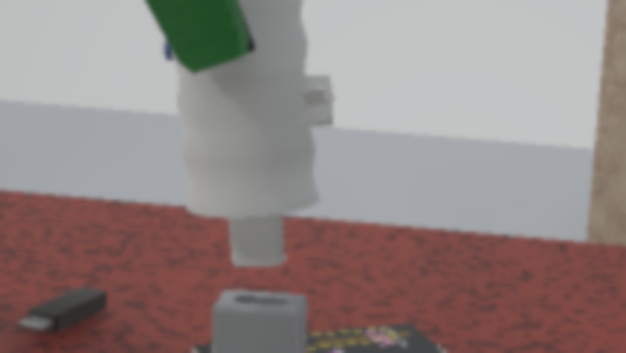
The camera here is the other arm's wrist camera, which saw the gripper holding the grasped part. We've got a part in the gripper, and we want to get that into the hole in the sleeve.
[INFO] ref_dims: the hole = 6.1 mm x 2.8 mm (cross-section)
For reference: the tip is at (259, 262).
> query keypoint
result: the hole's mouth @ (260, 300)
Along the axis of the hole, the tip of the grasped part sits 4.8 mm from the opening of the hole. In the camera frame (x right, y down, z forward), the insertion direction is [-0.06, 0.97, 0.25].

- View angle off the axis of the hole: 71°
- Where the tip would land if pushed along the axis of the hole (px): (258, 304)

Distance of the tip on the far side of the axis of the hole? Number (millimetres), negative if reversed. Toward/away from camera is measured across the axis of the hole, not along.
-1.5

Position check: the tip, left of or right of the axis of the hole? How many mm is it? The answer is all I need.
Left, 0.3 mm

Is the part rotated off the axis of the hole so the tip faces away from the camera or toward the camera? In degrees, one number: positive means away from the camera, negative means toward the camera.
0

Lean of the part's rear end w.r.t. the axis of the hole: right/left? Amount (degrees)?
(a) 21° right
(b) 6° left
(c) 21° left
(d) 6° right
b

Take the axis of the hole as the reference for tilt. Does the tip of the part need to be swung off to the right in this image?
No.

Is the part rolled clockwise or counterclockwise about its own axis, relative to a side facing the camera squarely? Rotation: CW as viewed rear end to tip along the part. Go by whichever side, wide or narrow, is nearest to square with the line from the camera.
Clockwise
